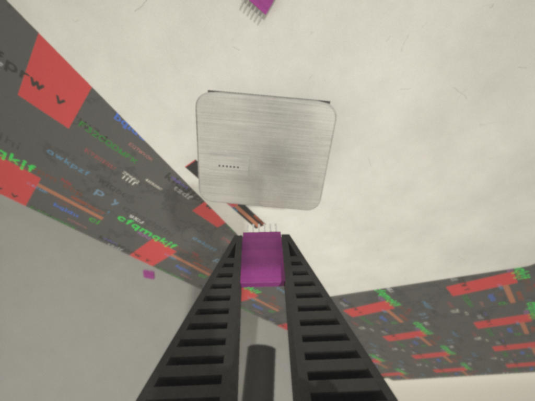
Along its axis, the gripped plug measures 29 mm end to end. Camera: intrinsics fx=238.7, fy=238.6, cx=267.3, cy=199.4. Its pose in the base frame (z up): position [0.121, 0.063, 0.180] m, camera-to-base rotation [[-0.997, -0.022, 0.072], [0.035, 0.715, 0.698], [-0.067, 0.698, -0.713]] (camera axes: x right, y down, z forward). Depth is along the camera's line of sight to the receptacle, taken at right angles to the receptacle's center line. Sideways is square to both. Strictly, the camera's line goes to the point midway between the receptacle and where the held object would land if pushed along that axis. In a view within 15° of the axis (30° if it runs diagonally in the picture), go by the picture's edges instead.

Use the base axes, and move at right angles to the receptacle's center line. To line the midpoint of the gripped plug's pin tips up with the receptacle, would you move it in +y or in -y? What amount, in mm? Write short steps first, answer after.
Move right ≈ -27.8 mm, along [-0.93, 0.36, 0.10]
Move away from the camera ≈ 2.8 mm, along [0.37, 0.87, 0.32]
y: -27.8 × 0.36 + 2.8 × 0.87 = -7.6 mm
Answer: -y, 7.6 mm
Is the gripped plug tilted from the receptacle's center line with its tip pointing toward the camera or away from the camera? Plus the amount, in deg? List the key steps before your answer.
Tip at (261, 224)
20 mm back along its center line: (262, 262)
If it were straight, that would be at (258, 251)
The difference has a component of 11.3 px away from the camera
At about 2.13 px/mm, that's 11.3 / 2.13 = 5.3 mm
Its tail end leans asin(5.3 / 20) = 15° that way, so its tip points toward the camera
Answer: toward, 15 degrees
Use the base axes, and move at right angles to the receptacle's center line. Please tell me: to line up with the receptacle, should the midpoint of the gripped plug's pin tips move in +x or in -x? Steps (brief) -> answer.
Move right ≈ -27.8 mm, along [-0.93, 0.36, 0.10]
Move away from the camera ≈ 2.8 mm, along [0.37, 0.87, 0.32]
x: -27.8 × -0.93 + 2.8 × 0.37 = 26.9 mm
Answer: +x
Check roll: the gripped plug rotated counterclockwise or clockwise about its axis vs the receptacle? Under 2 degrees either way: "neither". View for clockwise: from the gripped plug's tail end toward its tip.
counterclockwise
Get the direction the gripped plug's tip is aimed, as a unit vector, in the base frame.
[0.10, 0.02, -0.99]
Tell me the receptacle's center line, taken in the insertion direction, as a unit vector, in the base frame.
[0.03, 0.33, -0.94]
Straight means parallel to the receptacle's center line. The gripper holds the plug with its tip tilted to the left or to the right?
The tip is tilted to the left.
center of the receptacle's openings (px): (228, 166)
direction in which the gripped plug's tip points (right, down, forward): [-0.03, -0.68, 0.73]
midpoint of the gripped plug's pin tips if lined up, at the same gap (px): (201, 208)
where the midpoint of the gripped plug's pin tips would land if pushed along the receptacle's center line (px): (267, 177)
